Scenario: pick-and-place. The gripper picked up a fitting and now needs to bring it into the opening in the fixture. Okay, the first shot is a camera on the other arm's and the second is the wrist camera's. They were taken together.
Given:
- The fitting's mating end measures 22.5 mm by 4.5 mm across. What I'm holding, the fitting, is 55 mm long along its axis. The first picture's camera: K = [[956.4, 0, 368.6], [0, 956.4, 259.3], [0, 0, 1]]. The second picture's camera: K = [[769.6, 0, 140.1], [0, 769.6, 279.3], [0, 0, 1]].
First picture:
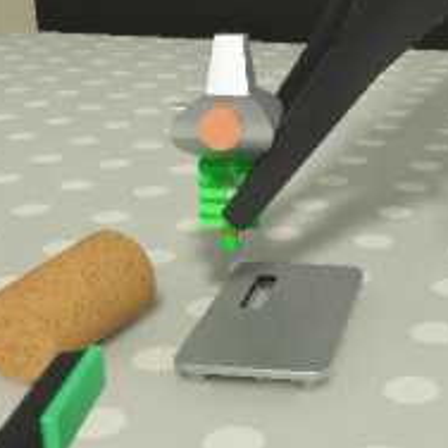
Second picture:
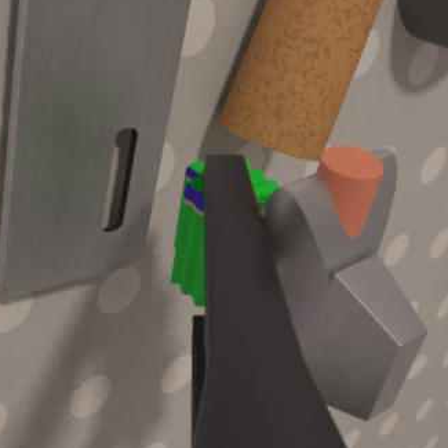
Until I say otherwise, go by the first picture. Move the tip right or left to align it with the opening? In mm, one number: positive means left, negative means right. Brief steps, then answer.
Tip at (233, 240), opening at (259, 291)
Gap along the axis ≈ 14.5 mm
Pushed straight in, it lands at (235, 289)
Its miss has a component of 23.6 px left
Scale that way ≈ 3.61 px/mm
Offset = 23.6 / 3.61 = 6.5 mm
Answer: -6.5
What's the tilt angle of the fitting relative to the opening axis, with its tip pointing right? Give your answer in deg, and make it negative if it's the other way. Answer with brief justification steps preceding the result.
Tip at (233, 240)
50 mm back along its center line: (231, 54)
If it were straight, that would be at (225, 57)
The difference has a component of 6.6 px right
At about 3.91 px/mm, that's 6.6 / 3.91 = 1.7 mm
Its tail end leans asin(1.7 / 50) = 2° that way, so its tip points left
Answer: -2
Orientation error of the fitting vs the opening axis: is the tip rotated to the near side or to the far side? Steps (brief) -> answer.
If it were straight, the fitting would be seen about 70° from end-on
It's seen about 76° from end-on
Its tail end leans 76 - 70 = 6° to the far side, so its tip points to the near side
Answer: near side
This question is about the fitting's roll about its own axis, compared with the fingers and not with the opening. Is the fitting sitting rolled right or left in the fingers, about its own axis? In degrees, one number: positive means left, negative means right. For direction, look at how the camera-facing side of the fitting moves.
+7
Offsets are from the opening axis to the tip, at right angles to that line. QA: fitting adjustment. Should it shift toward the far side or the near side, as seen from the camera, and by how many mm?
Near side, 2.0 mm
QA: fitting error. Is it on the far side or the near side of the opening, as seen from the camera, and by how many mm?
Far side, 2.0 mm
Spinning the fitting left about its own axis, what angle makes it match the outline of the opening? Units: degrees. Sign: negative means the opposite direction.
+10
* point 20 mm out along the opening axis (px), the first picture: (256, 223)
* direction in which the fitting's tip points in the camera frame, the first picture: [-0.03, 0.96, 0.26]
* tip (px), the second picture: (187, 206)
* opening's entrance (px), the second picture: (119, 181)
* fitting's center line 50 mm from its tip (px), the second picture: (372, 357)
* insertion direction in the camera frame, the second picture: [-0.62, -0.48, 0.63]
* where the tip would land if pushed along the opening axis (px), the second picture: (144, 178)
